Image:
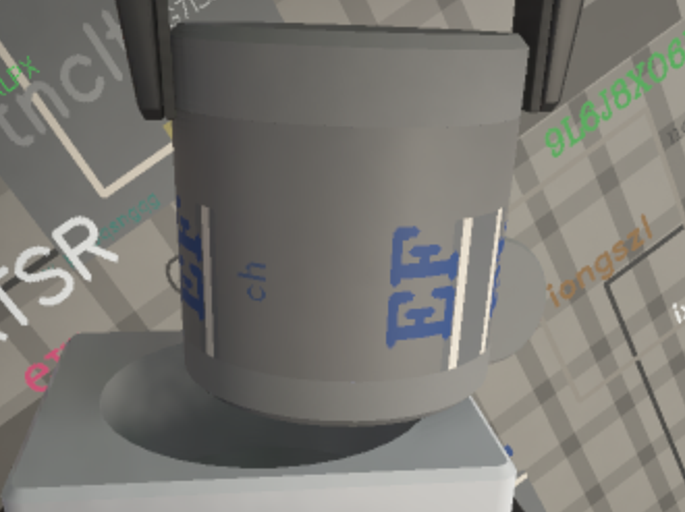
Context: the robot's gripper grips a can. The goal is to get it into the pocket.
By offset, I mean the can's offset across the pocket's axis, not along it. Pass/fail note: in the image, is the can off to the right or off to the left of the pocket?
Off to the right
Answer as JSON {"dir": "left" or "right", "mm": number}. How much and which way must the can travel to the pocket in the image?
{"dir": "left", "mm": 14.6}
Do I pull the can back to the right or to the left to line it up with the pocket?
left
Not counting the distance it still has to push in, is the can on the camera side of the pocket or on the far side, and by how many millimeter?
On the far side, 9.6 mm.
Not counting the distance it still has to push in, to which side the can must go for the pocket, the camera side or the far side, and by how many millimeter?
To the camera side, 9.6 mm.
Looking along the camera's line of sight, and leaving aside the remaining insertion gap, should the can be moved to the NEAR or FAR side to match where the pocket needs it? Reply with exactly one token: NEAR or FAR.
NEAR
